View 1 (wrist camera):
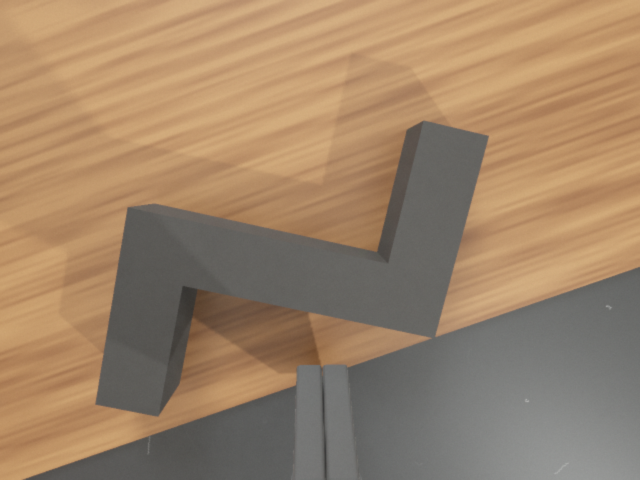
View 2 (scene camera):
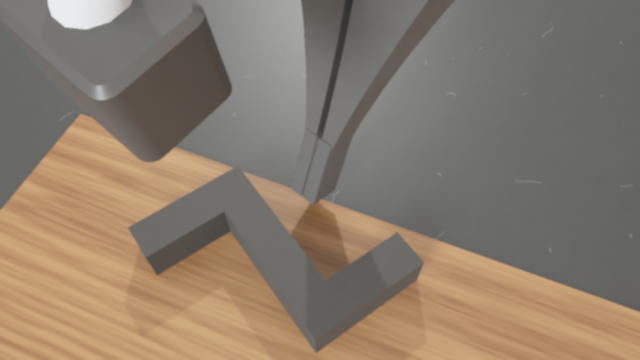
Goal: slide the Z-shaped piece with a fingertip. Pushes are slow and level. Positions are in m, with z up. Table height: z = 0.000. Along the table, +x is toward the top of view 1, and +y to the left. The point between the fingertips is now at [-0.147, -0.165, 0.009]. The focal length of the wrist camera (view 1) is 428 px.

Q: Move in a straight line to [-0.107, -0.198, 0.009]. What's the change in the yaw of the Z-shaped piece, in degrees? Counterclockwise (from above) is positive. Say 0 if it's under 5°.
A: 28

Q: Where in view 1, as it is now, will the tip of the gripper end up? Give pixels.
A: [458, 231]

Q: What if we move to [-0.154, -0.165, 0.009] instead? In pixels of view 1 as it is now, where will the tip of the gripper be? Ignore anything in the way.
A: [325, 411]
